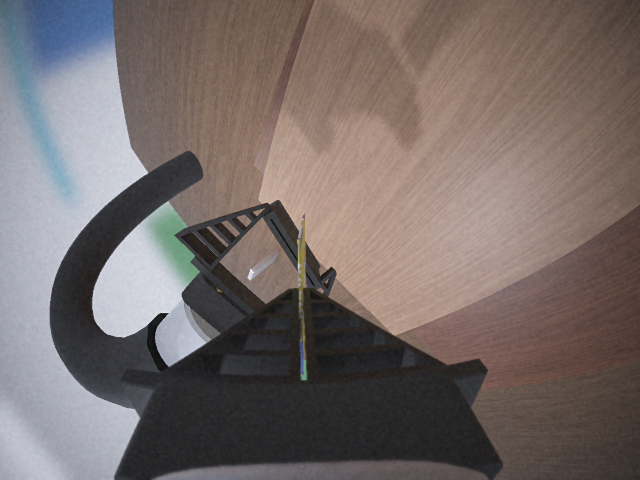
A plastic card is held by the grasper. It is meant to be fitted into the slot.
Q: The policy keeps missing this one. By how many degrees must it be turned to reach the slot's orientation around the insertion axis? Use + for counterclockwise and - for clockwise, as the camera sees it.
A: 30.3°
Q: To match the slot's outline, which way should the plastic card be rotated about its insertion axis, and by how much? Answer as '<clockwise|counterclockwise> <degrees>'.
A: counterclockwise 30.3
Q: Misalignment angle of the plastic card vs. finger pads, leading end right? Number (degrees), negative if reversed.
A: 2.1
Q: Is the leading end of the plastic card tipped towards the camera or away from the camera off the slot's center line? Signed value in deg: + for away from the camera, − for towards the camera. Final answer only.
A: 5.1
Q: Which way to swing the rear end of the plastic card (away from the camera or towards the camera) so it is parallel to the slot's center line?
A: away
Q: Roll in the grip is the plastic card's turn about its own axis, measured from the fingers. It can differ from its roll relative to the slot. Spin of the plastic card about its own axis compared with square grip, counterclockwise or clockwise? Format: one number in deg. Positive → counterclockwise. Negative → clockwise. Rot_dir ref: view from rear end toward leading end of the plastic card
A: -0.1
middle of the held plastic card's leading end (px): (304, 255)
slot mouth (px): (293, 253)
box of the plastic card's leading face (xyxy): [303, 215, 306, 293]
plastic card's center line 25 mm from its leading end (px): (303, 266)
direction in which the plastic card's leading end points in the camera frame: [-0.03, -0.19, 0.98]
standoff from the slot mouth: 5.2 mm
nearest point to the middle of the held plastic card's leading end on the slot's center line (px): (293, 256)
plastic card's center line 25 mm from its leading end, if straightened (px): (305, 270)
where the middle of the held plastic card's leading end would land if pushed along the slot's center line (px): (304, 252)
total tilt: 5.4 degrees
